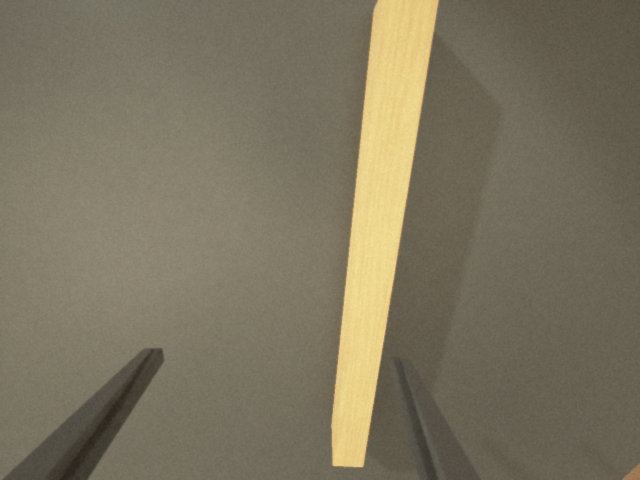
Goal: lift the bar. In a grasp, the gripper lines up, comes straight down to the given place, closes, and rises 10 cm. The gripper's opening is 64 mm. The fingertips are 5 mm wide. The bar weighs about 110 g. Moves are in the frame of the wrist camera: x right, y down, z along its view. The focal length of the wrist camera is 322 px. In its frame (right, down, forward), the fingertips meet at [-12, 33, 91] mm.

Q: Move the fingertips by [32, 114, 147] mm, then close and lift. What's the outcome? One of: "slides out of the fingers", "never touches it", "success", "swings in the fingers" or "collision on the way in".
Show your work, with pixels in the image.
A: Open fingertips: [303, 437] and [390, 440]
Their height above the table: 11 mm
Way in: clear.
The fingers overlap it by 20 mm from their tips.
Width at the pads: 20 mm
Once gripped, the pads press on it head-on.
Weight: about 110 g
Center of mass: [367, 280], 135 mm horizontally from the middle of where it's gripped
The pads can hold that.
Answer: success

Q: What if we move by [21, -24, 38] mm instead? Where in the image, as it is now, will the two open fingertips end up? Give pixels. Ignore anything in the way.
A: [261, 259] and [421, 266]

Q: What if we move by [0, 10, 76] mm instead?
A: [235, 321] and [358, 326]

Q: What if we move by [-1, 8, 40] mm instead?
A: [208, 337] and [366, 344]

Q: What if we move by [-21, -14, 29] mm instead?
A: [146, 287] and [317, 294]
